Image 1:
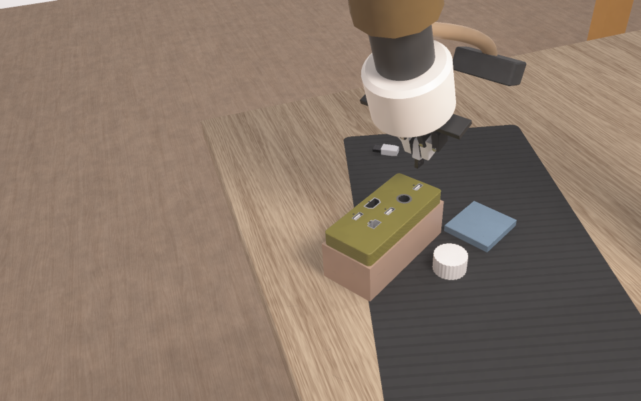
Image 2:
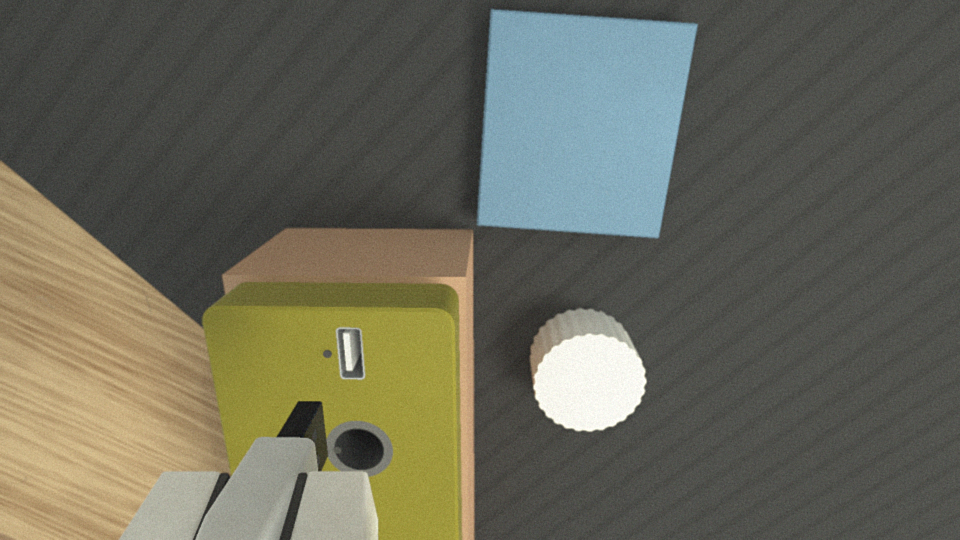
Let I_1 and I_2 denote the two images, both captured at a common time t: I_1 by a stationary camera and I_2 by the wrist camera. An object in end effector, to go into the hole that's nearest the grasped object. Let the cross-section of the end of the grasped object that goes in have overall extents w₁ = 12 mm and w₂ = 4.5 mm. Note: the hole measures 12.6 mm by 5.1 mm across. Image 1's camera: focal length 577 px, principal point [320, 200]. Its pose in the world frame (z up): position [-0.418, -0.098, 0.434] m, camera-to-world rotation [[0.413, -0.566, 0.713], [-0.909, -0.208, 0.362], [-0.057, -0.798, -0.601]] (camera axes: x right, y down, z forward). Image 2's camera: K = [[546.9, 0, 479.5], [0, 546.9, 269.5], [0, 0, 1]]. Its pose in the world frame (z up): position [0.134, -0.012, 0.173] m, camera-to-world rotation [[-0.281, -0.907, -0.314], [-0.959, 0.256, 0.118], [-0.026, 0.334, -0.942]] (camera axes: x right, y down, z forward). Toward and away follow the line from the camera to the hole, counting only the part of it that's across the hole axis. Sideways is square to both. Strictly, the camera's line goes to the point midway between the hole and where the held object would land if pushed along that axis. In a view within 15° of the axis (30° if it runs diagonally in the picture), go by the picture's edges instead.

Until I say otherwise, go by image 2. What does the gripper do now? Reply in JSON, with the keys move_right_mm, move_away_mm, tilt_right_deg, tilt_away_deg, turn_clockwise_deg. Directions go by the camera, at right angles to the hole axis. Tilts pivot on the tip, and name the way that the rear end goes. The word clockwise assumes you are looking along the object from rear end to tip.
{"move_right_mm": -0.3, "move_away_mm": -0.1, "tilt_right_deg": 0, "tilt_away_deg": 0, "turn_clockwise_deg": 0}
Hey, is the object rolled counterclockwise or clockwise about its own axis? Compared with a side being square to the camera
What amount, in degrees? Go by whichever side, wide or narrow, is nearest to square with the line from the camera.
28° counterclockwise
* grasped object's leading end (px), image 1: [419, 165]
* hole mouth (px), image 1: [417, 187]
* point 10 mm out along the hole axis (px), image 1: [418, 179]
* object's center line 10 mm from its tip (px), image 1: [419, 157]
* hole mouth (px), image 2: [350, 353]
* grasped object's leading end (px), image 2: [313, 428]
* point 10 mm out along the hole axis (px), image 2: [339, 376]
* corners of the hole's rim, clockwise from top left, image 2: [337, 328], [359, 329], [363, 377], [342, 377]
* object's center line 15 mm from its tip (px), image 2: [283, 486]
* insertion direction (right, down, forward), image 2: [0.03, -0.33, 0.94]
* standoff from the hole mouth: 28.2 mm
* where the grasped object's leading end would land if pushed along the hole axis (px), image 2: [351, 354]
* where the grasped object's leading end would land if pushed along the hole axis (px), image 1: [417, 187]
